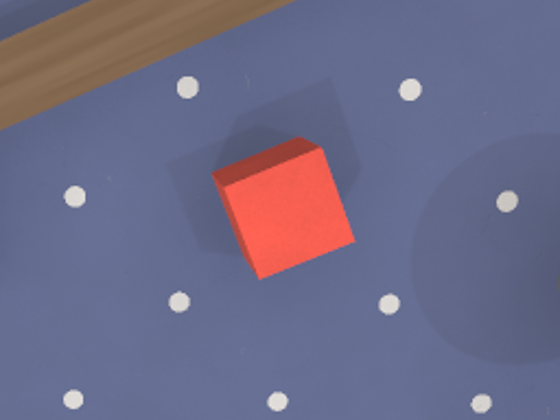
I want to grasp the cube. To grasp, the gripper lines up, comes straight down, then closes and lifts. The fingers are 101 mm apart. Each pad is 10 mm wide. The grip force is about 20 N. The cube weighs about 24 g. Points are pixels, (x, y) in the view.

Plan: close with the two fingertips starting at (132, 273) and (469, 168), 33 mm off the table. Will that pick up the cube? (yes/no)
no
